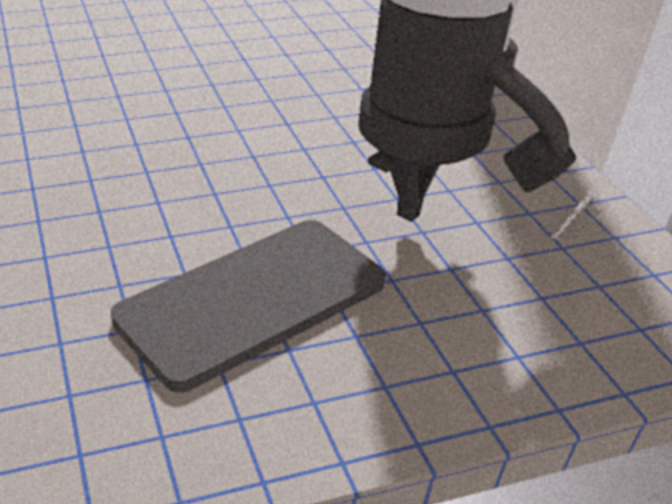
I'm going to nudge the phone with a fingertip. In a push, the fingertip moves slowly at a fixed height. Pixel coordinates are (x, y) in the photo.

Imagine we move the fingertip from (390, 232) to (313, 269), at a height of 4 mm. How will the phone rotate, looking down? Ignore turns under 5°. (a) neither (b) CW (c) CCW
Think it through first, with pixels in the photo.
In the photo, it goes mostly left.
The center of mass is at (252, 296).
The push's line passes through the center of mass.
Pushing left, through the center of mass, slides it with almost no turn.
Answer: a
